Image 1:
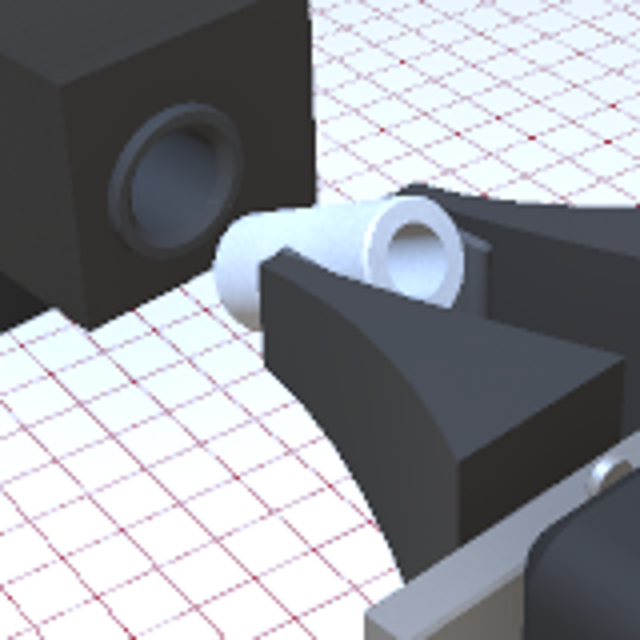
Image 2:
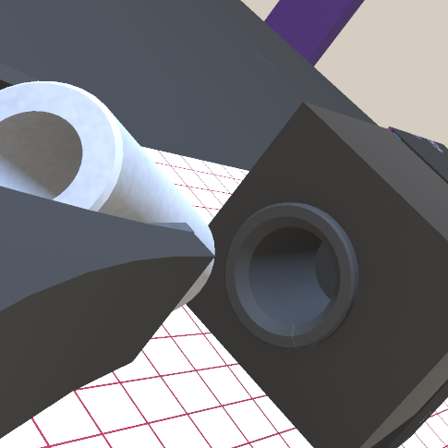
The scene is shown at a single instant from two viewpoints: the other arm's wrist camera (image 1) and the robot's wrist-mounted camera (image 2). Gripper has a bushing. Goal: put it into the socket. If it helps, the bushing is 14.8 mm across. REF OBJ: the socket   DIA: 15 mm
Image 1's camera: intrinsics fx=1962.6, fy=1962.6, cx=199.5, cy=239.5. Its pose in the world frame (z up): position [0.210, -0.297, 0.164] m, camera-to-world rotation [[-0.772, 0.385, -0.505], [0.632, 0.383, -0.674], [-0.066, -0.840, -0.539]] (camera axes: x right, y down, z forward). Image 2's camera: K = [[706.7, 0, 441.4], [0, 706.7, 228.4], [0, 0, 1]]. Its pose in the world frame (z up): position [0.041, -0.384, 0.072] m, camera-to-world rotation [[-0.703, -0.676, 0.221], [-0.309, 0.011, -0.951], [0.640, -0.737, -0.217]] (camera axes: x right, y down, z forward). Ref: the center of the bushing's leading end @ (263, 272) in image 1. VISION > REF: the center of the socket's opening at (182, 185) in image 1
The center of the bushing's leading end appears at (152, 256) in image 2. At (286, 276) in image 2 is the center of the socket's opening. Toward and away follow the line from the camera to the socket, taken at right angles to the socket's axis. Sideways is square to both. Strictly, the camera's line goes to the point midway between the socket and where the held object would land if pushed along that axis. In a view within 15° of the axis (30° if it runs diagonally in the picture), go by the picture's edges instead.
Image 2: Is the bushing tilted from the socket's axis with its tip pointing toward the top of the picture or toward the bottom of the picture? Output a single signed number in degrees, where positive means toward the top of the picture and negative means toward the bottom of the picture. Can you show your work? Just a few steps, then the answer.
Tip at (152, 256)
20 mm back along its center line: (79, 199)
If it were straight, that would be at (3, 266)
The difference has a component of 59.4 px toward the top of the picture
At about 10.65 px/mm, that's 59.4 / 10.65 = 5.6 mm
Its tail end leans asin(5.6 / 20) = 16° that way, so its tip points toward the bottom of the picture
Final answer: -16

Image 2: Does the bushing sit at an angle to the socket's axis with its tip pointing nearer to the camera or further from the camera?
further

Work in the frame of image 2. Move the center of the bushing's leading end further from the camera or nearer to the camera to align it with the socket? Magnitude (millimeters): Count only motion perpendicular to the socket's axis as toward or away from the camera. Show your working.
Image 2: tip at (152, 256), socket at (286, 276)
Image 1: tip at (263, 272), socket at (182, 185)
Let g be the gap along the axis, d the offset away from image 2's camera, and s the offset downward in image 2
s ≈ -4.5 mm
In image 2 it looks 15.2 mm out along the axis: 0.51 g + 0.86 d + 0.03 s = 15.2
In image 1 it looks 14.1 mm out along the axis: 0.72 g + 0.05 d + 0.69 s = 14.1
Solving: g = 23.6 mm, d = 3.8 mm
Final answer: 3.8 mm nearer
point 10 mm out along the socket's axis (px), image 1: (230, 213)
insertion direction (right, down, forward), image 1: [-0.63, -0.38, 0.67]
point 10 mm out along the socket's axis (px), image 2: (248, 281)
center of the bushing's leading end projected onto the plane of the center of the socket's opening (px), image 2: (260, 249)
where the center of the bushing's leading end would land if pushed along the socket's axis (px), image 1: (147, 202)

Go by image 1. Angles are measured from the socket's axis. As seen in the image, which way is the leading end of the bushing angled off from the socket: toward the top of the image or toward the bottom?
bottom
